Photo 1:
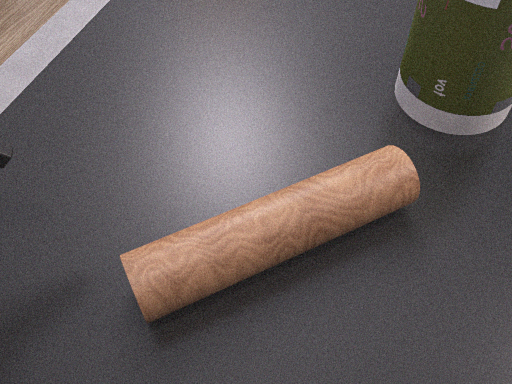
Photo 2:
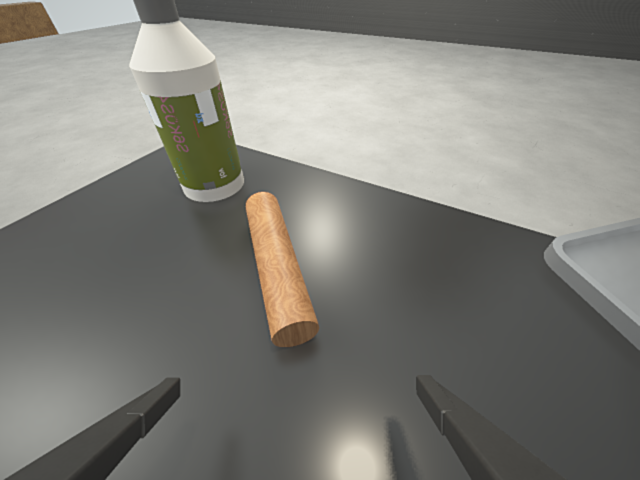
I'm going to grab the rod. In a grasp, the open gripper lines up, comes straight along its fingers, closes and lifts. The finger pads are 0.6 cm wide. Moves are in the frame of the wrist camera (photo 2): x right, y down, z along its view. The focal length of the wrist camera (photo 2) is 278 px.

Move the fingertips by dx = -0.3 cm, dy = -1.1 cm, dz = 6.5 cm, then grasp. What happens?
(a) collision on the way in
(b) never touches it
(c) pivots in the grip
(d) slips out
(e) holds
e
